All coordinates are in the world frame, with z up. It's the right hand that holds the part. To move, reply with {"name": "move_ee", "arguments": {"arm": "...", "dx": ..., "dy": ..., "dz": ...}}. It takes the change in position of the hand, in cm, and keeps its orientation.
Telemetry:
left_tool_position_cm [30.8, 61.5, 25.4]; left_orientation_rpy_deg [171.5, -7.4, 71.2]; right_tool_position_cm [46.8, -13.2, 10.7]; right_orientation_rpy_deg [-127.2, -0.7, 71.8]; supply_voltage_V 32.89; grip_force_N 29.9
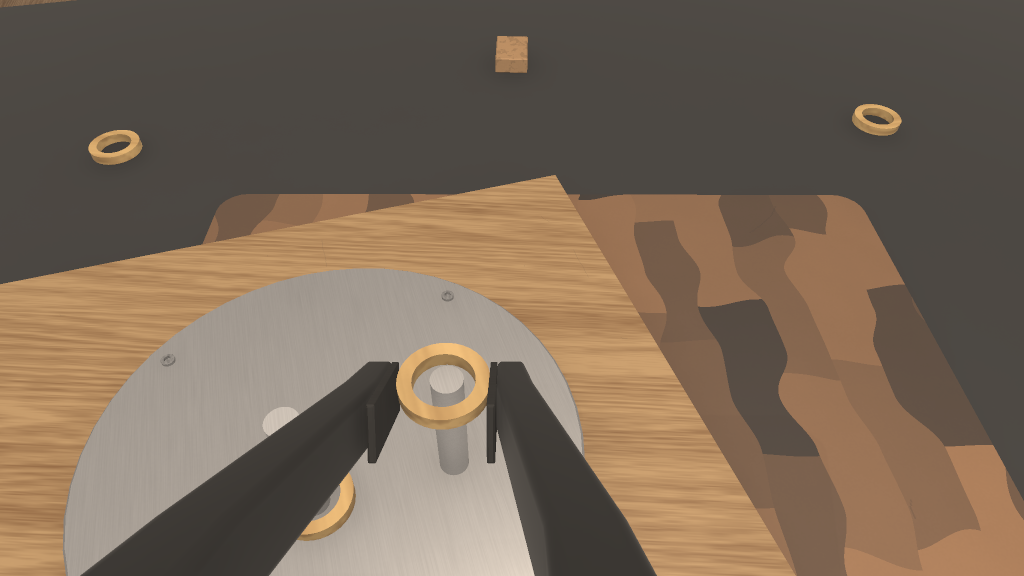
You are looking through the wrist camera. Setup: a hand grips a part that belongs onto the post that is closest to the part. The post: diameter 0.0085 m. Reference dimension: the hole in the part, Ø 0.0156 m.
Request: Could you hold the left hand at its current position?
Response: {"name": "move_ee", "arguments": {"arm": "left", "dx": 0.0, "dy": 0.0, "dz": 0.0}}

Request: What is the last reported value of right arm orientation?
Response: [-127.2, -0.7, 71.8]
